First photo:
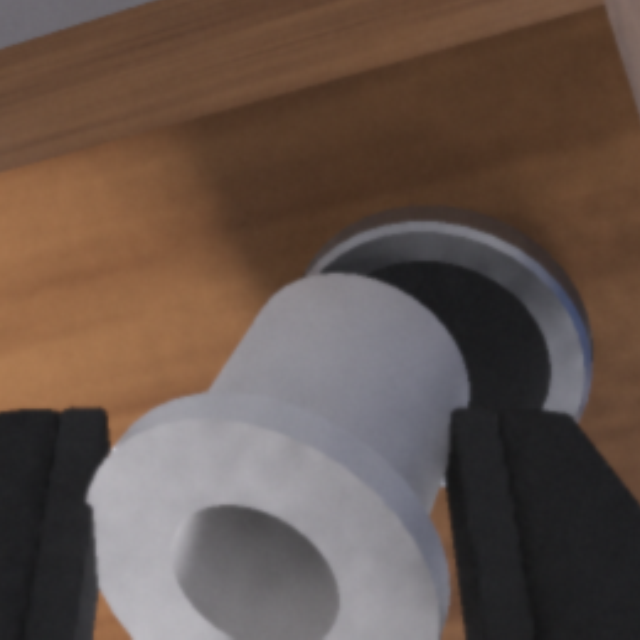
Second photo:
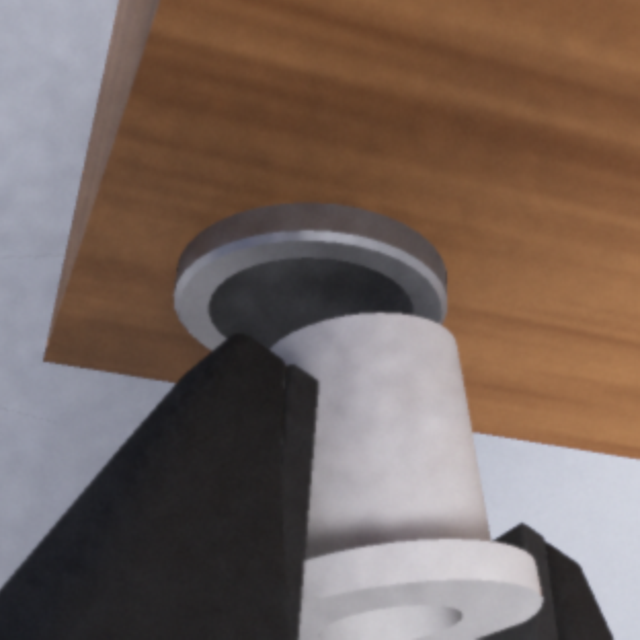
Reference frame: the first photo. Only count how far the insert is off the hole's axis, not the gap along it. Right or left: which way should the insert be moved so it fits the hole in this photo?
right

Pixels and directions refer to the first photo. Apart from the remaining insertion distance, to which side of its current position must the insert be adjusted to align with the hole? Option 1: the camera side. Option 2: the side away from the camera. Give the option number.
1

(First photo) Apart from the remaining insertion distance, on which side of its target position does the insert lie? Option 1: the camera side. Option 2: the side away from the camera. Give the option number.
2

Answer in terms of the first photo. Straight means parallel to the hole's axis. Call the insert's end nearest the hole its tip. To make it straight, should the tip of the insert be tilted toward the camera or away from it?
The tip should be tilted 4° away from the camera.

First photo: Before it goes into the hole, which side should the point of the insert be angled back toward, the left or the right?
It should be angled back toward the left.

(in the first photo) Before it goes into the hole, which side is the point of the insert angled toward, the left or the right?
It's angled toward the right.

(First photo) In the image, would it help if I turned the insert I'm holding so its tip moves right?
No
